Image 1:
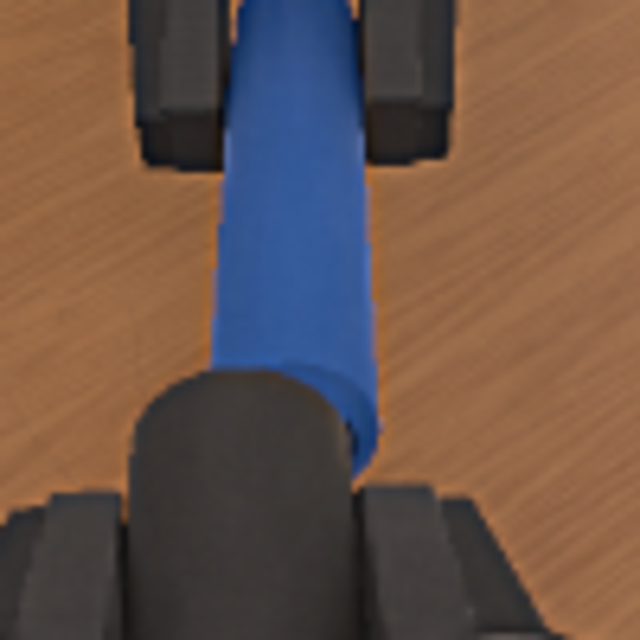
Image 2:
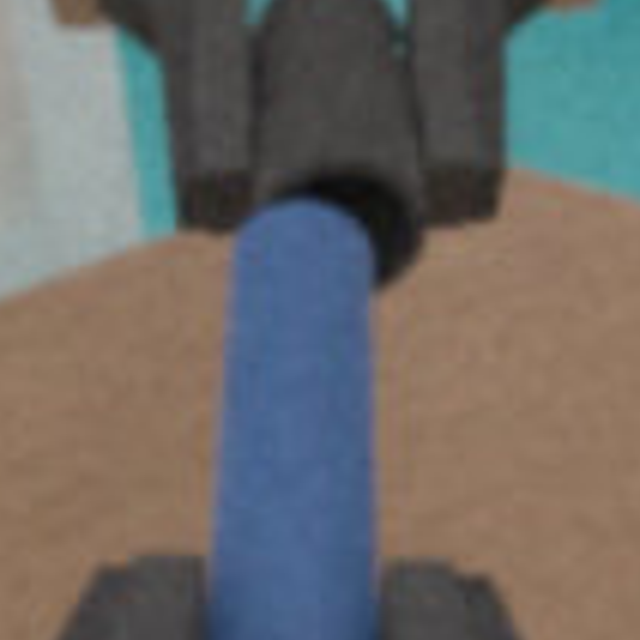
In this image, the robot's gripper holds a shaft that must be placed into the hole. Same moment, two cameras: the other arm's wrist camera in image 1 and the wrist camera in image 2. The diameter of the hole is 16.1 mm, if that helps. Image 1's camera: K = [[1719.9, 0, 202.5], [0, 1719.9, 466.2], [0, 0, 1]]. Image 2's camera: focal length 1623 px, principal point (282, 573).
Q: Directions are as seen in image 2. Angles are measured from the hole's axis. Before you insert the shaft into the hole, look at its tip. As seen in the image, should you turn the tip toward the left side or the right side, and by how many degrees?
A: The left side, 3 degrees
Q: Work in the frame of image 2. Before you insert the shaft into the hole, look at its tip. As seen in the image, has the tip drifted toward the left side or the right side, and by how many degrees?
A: The right side, 3 degrees
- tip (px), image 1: (291, 446)
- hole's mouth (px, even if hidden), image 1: (239, 452)
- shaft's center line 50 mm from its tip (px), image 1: (294, 163)
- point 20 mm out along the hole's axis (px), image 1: (236, 317)
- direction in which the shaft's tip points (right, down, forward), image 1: [-0.04, 0.64, -0.77]
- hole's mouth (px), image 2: (341, 233)
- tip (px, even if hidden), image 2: (300, 250)
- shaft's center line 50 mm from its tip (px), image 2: (293, 583)
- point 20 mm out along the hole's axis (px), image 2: (350, 344)
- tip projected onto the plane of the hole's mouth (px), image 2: (300, 241)
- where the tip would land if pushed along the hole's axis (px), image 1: (292, 459)
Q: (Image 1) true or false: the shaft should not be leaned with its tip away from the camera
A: false
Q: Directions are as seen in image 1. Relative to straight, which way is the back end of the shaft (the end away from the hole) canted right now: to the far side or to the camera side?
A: Far side
